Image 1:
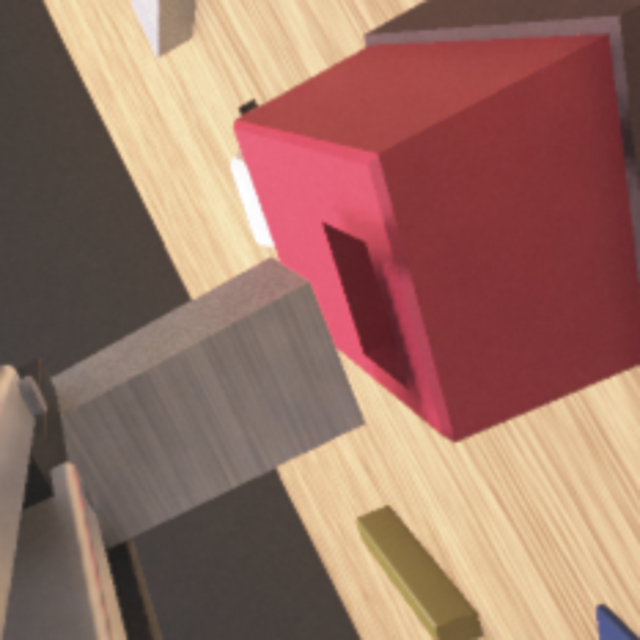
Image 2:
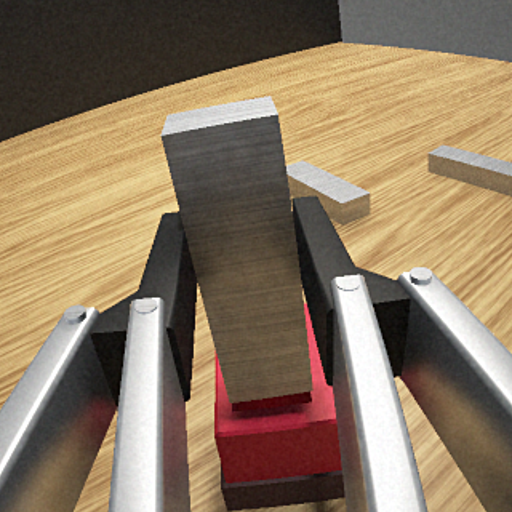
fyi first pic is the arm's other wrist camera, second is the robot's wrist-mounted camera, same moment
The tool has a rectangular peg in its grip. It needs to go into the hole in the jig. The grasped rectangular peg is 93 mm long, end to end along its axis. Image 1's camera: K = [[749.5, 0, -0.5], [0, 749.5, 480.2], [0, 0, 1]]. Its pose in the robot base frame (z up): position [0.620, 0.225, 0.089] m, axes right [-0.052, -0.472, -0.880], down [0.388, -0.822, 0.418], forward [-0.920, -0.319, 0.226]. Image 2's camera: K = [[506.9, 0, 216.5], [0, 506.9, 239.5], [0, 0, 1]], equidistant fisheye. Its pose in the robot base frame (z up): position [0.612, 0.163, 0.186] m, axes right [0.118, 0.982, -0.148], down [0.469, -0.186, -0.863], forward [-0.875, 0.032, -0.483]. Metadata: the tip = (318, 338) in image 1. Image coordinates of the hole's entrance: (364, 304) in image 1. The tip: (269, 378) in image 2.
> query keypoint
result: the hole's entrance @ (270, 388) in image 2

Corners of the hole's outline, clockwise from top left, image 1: (320, 220), (366, 242), (409, 391), (363, 354)
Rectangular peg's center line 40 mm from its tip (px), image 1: (112, 445)
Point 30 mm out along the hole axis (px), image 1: (204, 380)
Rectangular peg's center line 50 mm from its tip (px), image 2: (246, 258)
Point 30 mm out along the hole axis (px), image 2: (262, 326)
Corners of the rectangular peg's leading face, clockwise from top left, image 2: (228, 365), (305, 353), (313, 390), (229, 403)
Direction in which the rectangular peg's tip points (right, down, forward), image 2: [0.19, 0.85, 0.49]
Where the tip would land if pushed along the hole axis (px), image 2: (271, 397)
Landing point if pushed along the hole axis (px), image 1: (375, 311)

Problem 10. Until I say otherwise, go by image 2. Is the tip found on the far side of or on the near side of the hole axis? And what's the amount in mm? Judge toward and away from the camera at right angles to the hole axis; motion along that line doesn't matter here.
Near side, 4.5 mm

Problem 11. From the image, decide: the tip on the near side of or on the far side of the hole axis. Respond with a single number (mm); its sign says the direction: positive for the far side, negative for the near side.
-4.5

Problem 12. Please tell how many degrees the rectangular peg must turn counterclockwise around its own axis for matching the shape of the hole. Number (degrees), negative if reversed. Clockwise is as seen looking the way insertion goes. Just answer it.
0

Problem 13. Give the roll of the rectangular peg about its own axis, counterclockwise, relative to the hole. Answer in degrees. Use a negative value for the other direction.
0

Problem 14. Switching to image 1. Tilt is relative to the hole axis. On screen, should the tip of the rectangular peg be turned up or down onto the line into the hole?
down
